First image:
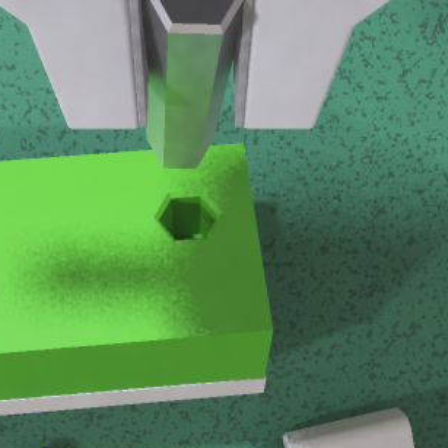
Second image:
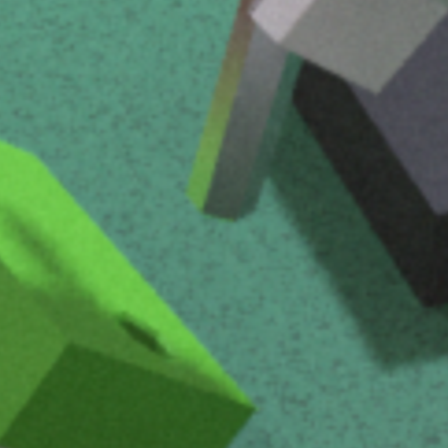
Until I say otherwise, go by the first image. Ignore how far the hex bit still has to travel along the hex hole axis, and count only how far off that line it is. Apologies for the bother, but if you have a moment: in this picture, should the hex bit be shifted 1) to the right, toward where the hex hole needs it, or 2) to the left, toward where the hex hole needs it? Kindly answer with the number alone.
1

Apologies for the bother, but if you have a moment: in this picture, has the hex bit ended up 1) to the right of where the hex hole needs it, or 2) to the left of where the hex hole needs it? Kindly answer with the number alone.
2

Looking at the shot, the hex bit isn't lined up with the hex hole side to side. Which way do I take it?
Right

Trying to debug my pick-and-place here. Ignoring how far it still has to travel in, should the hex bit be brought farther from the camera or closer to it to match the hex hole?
Farther

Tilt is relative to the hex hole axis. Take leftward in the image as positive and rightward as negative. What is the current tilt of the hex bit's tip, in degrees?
2°

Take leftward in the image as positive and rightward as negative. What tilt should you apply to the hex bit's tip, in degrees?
-2°

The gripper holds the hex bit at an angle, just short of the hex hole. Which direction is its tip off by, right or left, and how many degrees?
Left, 2 degrees

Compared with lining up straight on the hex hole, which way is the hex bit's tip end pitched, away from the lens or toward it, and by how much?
Away from the lens, 26°

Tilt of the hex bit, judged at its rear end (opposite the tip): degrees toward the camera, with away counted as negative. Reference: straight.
26°

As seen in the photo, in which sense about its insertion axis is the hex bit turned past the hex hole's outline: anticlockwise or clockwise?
clockwise

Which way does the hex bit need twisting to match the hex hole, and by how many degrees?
Counterclockwise, 5°

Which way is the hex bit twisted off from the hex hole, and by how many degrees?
Clockwise, 5°
